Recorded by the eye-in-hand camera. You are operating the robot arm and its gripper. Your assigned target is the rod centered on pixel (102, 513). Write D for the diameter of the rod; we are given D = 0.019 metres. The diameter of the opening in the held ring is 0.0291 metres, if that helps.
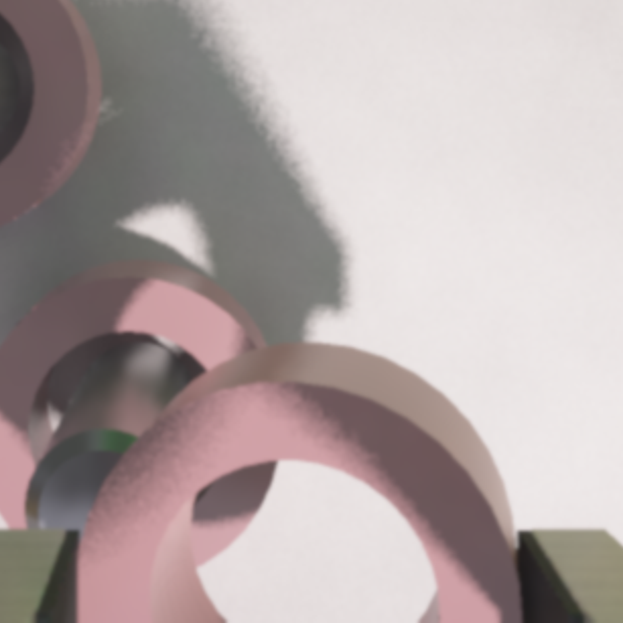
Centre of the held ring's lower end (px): [315, 537]
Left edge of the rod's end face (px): [38, 509]
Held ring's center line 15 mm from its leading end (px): [298, 587]
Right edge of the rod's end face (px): [165, 518]
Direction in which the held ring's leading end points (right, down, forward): [0.17, -0.01, 0.98]
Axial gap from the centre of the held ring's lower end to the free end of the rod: 5.1 mm
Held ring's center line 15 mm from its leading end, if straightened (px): [323, 586]
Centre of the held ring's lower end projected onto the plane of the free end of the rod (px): [312, 522]
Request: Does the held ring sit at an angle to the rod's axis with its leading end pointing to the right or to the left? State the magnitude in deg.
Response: Right, 10°
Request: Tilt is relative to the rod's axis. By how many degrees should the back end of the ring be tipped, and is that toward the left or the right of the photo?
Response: 10°, toward the right.
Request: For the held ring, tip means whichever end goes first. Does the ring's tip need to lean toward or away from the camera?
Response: It needs to lean away from the camera.
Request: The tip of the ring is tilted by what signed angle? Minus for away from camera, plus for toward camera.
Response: +2°
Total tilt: 10°
